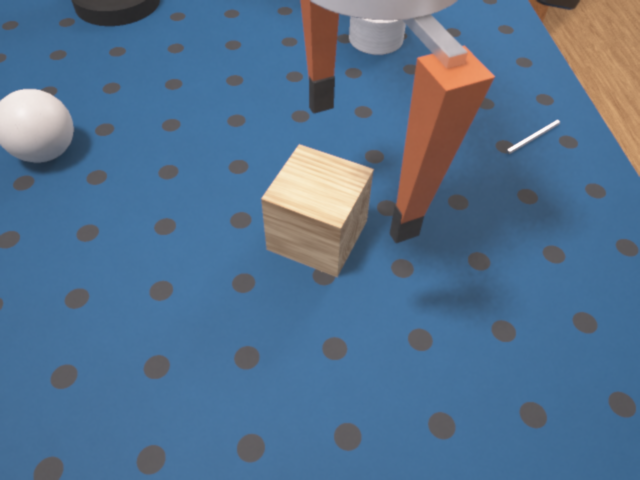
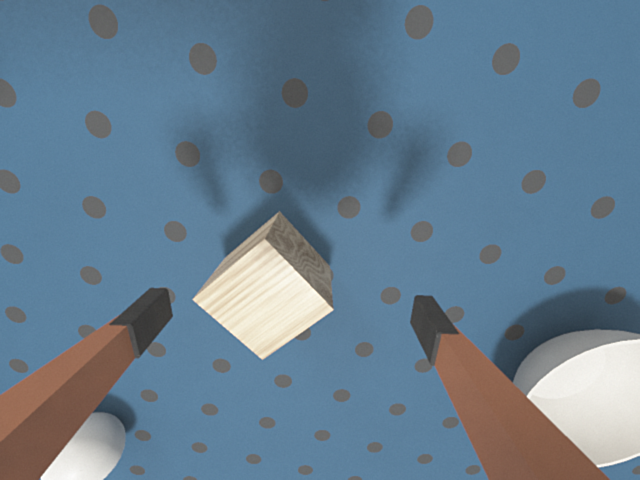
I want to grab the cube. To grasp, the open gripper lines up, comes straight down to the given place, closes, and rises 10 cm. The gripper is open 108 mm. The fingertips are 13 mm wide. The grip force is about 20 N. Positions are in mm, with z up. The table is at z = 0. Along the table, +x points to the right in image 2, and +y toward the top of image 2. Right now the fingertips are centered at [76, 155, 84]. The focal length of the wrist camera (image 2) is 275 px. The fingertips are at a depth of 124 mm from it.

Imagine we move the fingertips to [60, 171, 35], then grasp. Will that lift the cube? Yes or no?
No

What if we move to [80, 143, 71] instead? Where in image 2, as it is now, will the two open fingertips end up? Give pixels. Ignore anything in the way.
[195, 306] and [407, 312]

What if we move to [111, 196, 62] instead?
[252, 200] and [480, 207]
